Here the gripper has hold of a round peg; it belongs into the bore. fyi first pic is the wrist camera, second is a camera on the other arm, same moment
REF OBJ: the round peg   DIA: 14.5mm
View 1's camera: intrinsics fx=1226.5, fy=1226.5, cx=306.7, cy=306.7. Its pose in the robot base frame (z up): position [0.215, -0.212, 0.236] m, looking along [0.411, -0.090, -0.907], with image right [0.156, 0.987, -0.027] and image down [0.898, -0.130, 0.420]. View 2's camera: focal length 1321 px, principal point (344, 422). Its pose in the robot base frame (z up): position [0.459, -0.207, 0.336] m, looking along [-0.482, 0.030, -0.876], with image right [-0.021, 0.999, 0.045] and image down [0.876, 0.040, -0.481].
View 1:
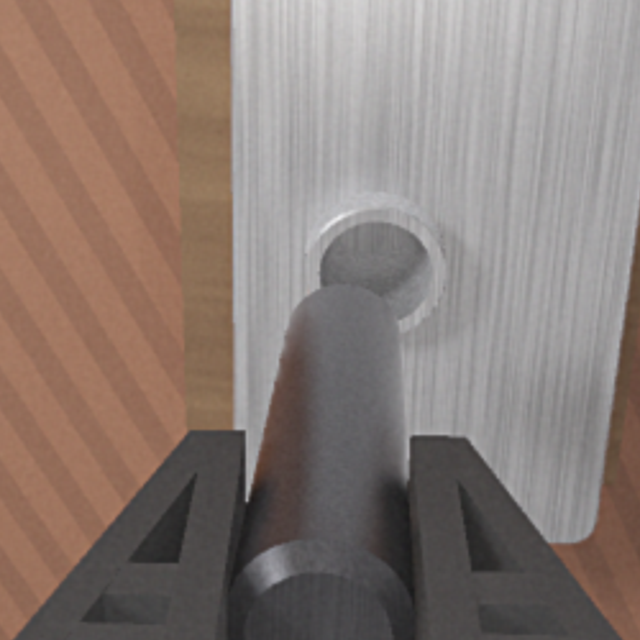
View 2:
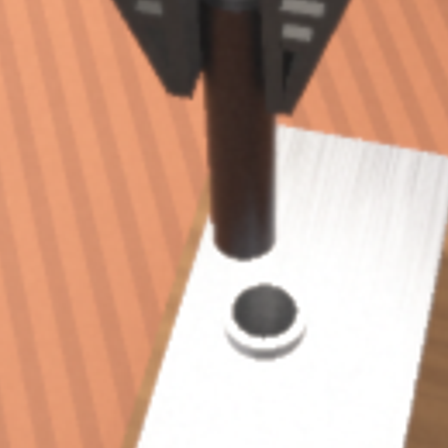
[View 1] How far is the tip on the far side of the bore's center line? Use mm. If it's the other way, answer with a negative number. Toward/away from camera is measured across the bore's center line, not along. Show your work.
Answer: View 1: tip at (343, 334), bore at (375, 274)
View 2: tip at (244, 243), bore at (264, 311)
Let g be the gap along the axis, d the offset away from view 1's camera, and s the offset to the right in view 1
s ≈ -4.6 mm
In view 1 it looks 7.4 mm out along the axis: 0.4 g + 0.92 d + 0.03 s = 7.4
In view 2 it looks 15.1 mm out along the axis: 0.55 g - 0.82 d - 0.14 s = 15.1
Solving: g = 23.4 mm, d = -2.0 mm
Answer: -2.0
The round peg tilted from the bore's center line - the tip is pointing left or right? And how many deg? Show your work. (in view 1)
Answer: Tip at (343, 334)
50 mm back along its center line: (328, 519)
If it were straight, that would be at (343, 580)
The difference has a component of 12.9 px left
At about 11.26 px/mm, that's 12.9 / 11.26 = 1.1 mm
Its rear end leans asin(1.1 / 50) = 1° that way, so its tip points right
Answer: right, 1°
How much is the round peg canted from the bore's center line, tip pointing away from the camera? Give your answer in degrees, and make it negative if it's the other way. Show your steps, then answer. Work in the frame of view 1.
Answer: Tip at (343, 334)
50 mm back along its center line: (328, 519)
If it were straight, that would be at (343, 580)
The difference has a component of 58.3 px towards the camera
At about 9.28 px/mm, that's 58.3 / 9.28 = 6.3 mm
Its rear end leans asin(6.3 / 50) = 7° that way, so its tip points away from the camera
Answer: 7
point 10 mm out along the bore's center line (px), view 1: (377, 303)
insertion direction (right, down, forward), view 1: [0.03, -0.42, 0.91]
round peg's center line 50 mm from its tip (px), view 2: (239, 61)
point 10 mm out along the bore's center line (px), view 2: (264, 287)
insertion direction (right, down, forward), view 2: [-0.05, 0.48, 0.88]
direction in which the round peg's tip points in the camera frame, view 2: [-0.04, 0.59, 0.81]
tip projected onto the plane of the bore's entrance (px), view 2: (246, 301)
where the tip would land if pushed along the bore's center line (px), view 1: (343, 263)
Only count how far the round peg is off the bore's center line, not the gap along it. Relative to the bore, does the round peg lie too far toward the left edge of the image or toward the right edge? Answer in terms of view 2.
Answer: It lies too far toward the left edge.
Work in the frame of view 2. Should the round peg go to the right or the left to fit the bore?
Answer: It should go to the right.
